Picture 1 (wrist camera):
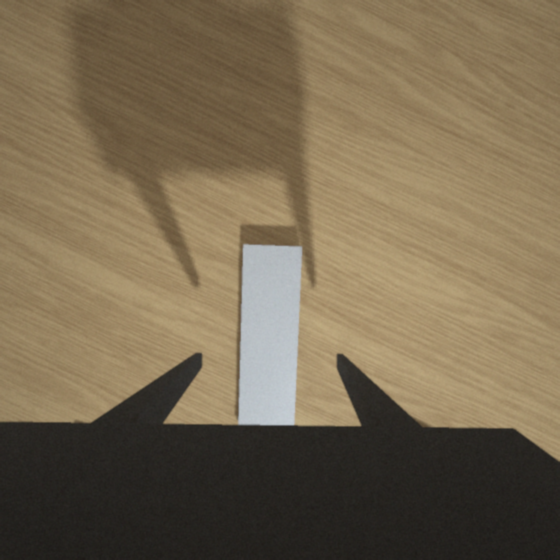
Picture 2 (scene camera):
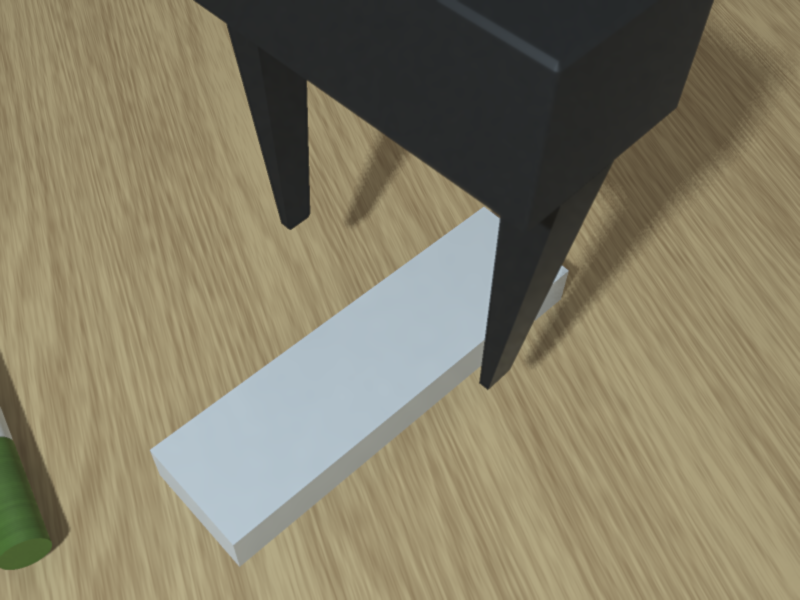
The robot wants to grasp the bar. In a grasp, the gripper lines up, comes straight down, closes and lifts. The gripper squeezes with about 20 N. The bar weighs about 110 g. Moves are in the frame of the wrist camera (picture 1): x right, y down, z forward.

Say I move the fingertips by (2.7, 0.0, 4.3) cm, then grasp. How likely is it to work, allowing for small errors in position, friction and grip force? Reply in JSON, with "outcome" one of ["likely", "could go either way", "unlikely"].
{"outcome": "unlikely"}

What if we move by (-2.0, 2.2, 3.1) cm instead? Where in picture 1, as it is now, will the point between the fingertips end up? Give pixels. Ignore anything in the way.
(244, 375)

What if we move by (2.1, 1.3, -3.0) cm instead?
(306, 403)
